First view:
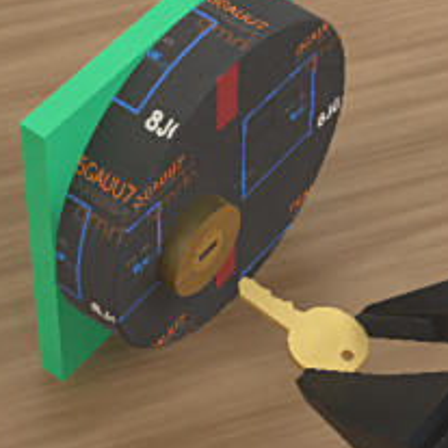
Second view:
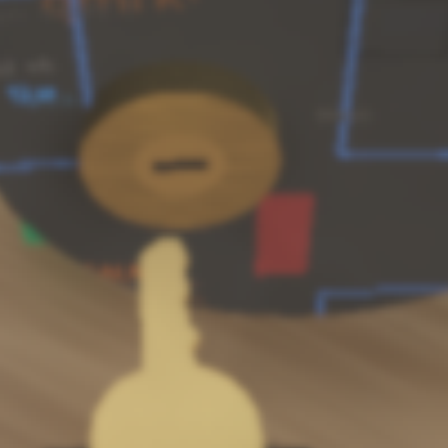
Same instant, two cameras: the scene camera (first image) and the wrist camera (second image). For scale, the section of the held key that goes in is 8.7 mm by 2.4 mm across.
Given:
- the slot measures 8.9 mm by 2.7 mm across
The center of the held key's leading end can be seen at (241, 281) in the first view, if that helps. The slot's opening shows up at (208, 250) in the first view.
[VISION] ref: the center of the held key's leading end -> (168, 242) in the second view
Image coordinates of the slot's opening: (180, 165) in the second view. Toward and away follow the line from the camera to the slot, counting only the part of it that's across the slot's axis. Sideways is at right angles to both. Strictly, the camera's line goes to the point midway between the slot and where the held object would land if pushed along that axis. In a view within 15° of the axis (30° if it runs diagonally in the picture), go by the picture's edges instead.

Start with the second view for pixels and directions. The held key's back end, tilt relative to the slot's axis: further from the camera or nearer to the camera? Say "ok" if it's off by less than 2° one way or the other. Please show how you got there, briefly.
If it were straight, the held key would be seen about 51° from end-on
It's seen about 59° from end-on
Its back end leans 59 - 51 = 8° further from the camera, so its tip points nearer to the camera
=> Further

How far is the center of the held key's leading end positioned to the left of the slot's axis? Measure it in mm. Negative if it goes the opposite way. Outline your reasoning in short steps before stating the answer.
Tip at (168, 242), slot at (180, 165)
Gap along the axis ≈ 14.6 mm
Pushed straight in, it lands at (167, 173)
Its miss has a component of 12.9 px to the left
Scale that way ≈ 6.21 px/mm
Offset = 12.9 / 6.21 = 2.1 mm
=> +2.1

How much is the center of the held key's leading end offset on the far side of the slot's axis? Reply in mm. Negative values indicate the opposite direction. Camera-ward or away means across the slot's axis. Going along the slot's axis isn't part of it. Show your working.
The second view: tip at (168, 242), slot at (180, 165)
The first view: tip at (241, 281), slot at (208, 250)
Let g be the gap along the axis, d the offset away from the second view's camera, and s the offset to the right in the second view
s ≈ -2.1 mm
In the second view it looks 11.9 mm out along the axis: 0.73 g + 0.68 d + 0.01 s = 11.9
In the first view it looks 2.8 mm across the axis (down is positive): 0.54 d - 0.84 s = 2.8
Solving: g = 14.5 mm, d = 1.9 mm
=> +1.9
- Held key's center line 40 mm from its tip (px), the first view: (344, 357)
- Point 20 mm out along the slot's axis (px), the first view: (259, 282)
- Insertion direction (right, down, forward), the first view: [-0.82, -0.43, 0.39]
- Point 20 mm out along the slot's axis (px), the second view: (182, 262)
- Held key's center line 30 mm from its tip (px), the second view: (175, 425)
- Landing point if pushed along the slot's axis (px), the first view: (204, 258)
